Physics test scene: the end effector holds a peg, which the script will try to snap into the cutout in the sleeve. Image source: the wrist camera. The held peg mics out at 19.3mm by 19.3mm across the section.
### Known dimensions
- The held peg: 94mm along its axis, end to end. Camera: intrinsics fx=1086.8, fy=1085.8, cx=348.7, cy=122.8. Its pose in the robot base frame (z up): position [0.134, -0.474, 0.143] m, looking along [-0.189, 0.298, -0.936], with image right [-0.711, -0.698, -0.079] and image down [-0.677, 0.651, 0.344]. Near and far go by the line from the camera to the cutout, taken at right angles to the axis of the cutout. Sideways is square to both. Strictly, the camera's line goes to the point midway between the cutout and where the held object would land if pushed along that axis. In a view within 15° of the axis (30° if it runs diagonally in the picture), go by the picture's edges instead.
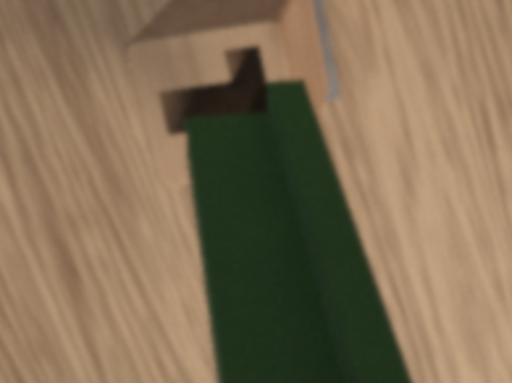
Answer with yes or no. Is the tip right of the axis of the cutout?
Yes

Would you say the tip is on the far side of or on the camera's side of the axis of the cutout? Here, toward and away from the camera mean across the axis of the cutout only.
Camera's side

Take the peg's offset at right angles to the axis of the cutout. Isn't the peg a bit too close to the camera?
Yes

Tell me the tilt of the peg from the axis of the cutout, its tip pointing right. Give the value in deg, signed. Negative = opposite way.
-18

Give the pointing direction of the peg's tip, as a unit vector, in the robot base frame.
[0.30, 0.08, -0.95]

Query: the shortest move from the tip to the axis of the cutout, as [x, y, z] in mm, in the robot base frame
[5.0, 6.2, 0.0]

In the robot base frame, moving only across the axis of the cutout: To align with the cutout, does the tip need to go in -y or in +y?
+y

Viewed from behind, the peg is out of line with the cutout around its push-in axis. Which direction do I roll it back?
Counterclockwise

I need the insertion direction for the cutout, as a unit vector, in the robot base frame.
[0.00, 0.00, -1.00]
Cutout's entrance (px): (216, 106)
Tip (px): (244, 133)
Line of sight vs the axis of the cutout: 22 deg
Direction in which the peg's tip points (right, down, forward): [-0.20, -0.48, 0.85]
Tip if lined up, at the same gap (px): (197, 137)
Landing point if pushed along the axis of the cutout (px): (259, 102)
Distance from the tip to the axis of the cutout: 7.9 mm
